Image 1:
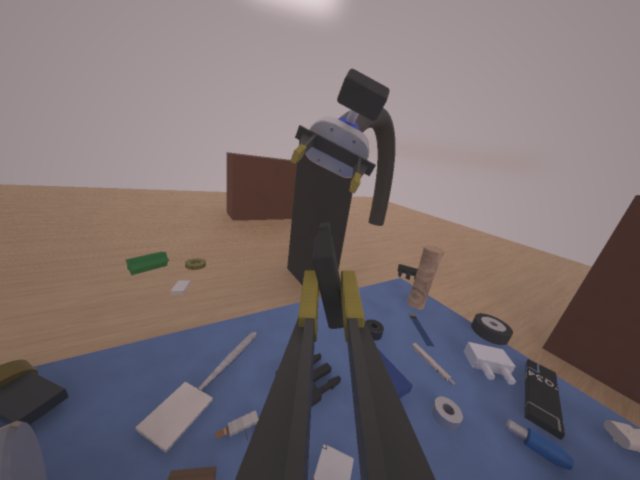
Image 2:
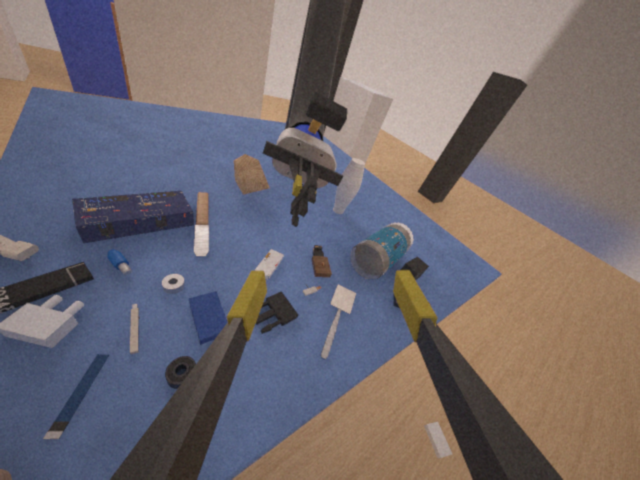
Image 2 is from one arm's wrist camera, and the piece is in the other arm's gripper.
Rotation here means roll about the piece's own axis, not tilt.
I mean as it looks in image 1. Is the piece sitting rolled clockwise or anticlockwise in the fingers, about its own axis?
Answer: Anticlockwise
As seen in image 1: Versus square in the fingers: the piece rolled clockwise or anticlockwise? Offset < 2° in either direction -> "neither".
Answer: Anticlockwise
